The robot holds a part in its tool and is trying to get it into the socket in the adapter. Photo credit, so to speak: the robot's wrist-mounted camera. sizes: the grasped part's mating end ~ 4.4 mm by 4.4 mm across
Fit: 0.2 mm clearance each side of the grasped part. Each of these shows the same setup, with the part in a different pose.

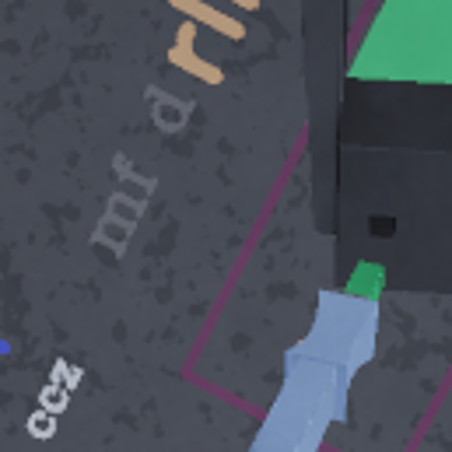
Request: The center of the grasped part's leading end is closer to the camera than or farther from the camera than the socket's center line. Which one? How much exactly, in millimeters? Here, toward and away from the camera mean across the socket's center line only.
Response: farther, 0.1 mm

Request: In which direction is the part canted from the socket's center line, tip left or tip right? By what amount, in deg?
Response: right, 13°

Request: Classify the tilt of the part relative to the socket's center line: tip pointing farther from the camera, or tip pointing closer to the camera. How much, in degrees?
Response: farther, 13°
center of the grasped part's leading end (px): (371, 274)

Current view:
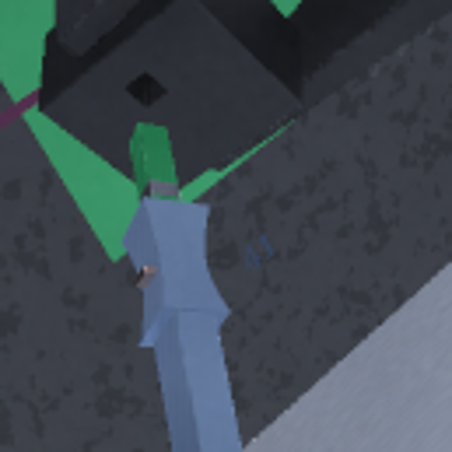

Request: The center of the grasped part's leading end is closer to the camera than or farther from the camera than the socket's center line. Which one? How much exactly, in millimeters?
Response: closer, 1.9 mm

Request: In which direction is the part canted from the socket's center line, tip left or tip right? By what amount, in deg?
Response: left, 10°

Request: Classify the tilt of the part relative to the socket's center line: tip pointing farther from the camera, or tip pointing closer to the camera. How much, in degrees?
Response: closer, 8°
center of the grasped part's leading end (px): (147, 134)

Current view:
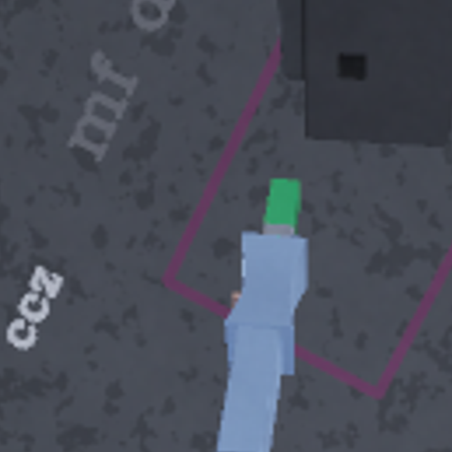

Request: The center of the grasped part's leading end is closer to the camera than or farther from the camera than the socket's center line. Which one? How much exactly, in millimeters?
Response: farther, 3.9 mm

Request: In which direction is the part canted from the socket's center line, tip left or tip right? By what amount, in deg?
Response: right, 2°
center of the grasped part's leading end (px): (286, 189)

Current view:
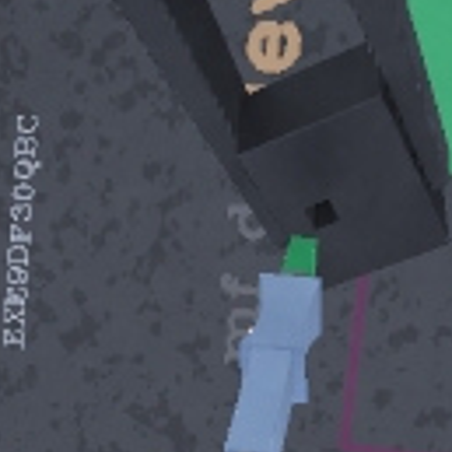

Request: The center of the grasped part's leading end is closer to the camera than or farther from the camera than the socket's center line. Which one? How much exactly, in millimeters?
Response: closer, 1.1 mm

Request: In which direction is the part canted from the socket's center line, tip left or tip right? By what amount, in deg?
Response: right, 8°

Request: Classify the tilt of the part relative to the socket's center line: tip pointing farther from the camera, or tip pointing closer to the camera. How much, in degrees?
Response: farther, 4°
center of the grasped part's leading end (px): (304, 248)

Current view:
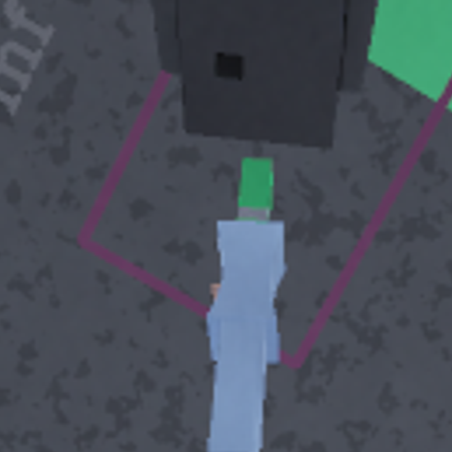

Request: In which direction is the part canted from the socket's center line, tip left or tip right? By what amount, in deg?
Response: left, 2°
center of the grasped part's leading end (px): (258, 168)
